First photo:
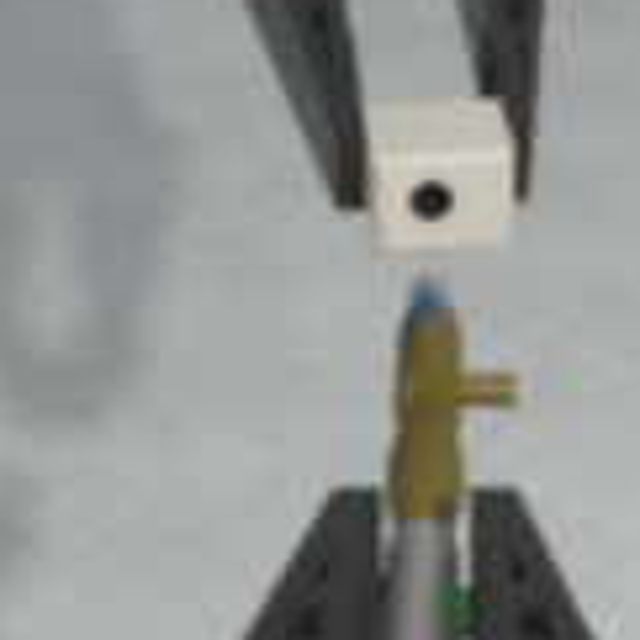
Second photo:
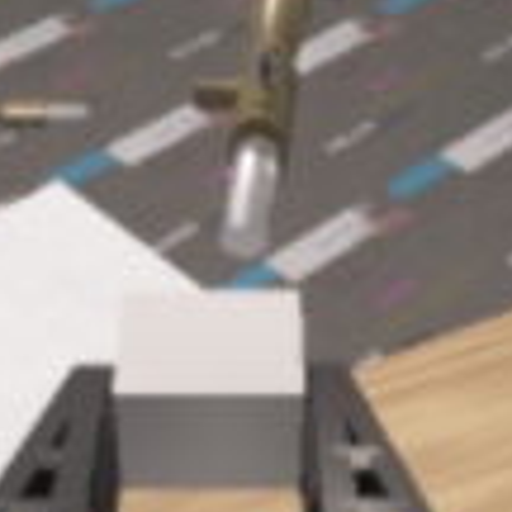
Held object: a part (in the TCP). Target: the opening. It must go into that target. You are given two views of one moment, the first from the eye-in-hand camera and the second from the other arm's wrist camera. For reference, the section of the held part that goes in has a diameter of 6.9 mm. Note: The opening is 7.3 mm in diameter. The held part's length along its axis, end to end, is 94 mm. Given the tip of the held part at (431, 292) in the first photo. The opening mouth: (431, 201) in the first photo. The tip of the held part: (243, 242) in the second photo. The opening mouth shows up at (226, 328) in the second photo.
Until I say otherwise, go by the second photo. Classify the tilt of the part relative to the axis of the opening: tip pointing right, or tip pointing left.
left

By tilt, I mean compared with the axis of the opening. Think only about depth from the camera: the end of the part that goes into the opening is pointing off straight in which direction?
Away from the camera

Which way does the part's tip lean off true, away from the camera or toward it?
Away

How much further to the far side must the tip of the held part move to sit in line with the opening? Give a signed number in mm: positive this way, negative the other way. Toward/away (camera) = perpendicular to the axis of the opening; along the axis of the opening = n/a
-3.2

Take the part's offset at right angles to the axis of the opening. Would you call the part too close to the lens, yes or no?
No
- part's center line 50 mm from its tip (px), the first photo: (425, 471)
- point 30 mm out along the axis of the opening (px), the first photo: (454, 306)
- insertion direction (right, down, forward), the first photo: [-0.10, -0.61, 0.78]
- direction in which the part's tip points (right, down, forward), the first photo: [0.02, -0.51, 0.86]
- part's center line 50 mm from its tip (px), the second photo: (280, 15)
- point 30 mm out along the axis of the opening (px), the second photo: (227, 184)
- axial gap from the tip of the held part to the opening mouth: 21.0 mm
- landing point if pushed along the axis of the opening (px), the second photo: (244, 346)
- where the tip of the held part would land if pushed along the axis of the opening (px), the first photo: (416, 220)

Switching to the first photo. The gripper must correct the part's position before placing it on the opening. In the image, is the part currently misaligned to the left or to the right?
To the left

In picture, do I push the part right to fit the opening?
Yes
